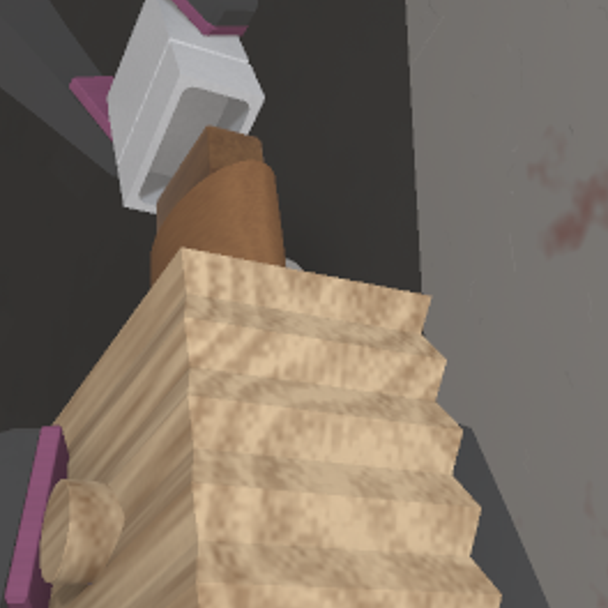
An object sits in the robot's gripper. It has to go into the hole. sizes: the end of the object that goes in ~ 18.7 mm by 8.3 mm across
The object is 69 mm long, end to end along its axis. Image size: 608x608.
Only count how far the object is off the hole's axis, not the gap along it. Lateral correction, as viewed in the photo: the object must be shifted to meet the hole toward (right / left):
Left
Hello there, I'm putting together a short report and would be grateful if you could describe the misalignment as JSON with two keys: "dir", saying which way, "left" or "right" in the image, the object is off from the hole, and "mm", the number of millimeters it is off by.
{"dir": "right", "mm": 1.2}
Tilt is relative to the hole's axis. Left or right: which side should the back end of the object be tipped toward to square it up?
Right
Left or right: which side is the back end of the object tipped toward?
Left
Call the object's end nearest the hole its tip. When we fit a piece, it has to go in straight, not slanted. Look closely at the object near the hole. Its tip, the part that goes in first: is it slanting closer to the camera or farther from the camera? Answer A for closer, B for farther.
A
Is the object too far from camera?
No
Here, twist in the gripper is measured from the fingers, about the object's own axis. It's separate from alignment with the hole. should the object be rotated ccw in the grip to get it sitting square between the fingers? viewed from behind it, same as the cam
yes
